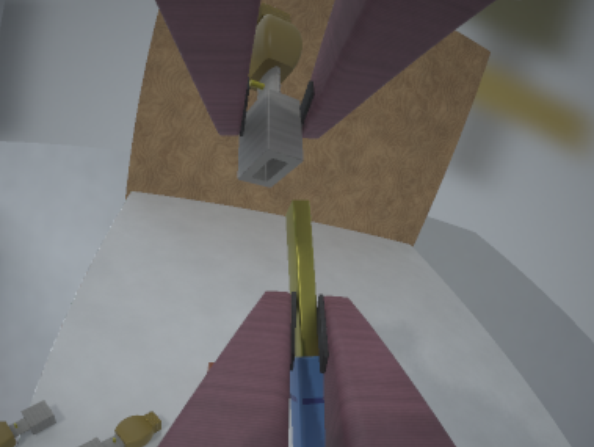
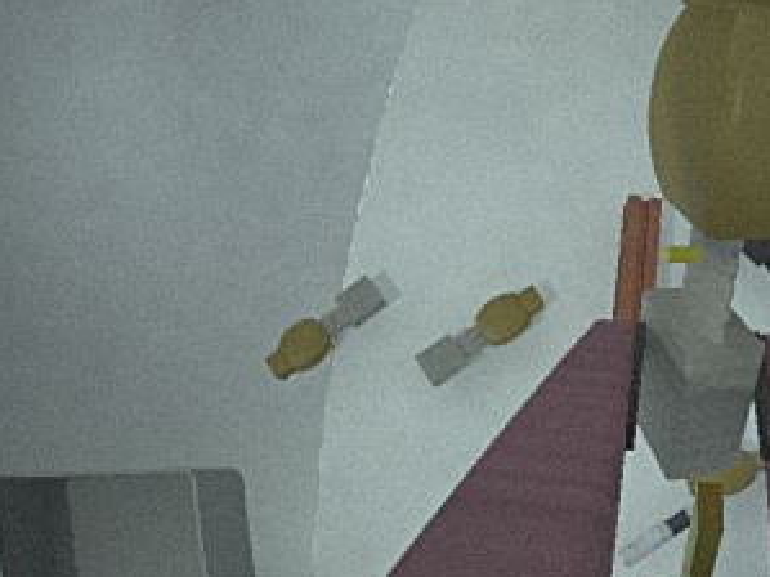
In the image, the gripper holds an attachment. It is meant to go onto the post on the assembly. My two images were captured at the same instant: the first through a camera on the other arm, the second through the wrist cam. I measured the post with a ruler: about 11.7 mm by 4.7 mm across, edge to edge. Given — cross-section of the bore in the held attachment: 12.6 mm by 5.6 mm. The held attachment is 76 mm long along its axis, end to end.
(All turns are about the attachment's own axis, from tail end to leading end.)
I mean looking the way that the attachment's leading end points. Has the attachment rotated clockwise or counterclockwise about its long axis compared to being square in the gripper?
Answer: Counterclockwise
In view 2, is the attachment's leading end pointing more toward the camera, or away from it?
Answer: Away
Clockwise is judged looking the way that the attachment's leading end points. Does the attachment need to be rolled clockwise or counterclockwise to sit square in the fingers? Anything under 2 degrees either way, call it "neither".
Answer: Clockwise
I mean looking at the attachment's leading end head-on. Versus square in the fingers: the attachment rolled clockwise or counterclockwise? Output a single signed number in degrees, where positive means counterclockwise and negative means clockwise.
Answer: -22
